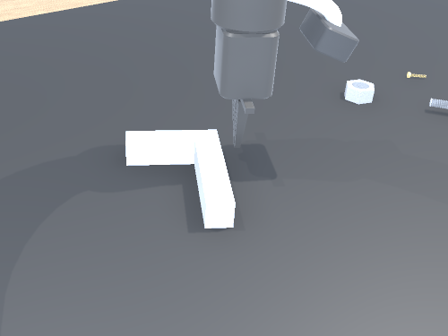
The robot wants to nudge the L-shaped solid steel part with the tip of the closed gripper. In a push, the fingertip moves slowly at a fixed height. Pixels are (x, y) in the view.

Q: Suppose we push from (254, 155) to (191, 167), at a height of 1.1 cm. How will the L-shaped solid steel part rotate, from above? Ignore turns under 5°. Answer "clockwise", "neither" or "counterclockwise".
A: neither

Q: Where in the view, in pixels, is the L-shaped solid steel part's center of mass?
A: (192, 164)

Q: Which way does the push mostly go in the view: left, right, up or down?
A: left
